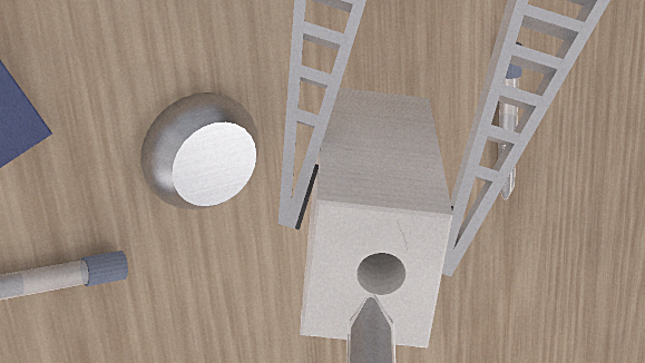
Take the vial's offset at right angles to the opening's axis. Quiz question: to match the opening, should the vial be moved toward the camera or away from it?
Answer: Away from it

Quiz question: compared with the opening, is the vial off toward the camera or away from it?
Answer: Toward it

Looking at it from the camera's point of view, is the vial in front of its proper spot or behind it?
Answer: front

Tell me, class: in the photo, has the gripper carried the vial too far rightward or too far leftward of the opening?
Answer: It has carried it too far leftward.

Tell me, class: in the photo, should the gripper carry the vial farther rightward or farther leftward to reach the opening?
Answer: It should carry it farther rightward.

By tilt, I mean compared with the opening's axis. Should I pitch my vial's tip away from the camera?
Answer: Yes.

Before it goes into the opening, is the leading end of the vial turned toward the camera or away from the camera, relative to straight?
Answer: toward

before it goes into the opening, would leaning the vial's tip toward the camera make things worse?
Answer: yes
